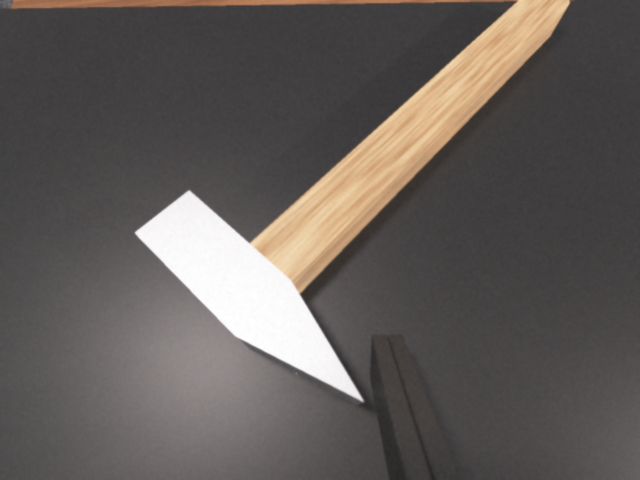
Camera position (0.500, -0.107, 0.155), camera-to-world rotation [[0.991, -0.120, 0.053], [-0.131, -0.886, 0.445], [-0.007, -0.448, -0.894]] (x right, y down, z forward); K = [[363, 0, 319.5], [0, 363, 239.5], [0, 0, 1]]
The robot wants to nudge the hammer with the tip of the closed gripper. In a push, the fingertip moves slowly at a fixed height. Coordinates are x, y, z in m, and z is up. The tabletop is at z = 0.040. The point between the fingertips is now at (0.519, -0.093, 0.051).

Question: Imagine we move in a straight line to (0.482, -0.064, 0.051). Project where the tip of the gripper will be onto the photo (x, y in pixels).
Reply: (247, 274)

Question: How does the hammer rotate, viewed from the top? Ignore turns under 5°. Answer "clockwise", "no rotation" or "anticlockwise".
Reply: clockwise
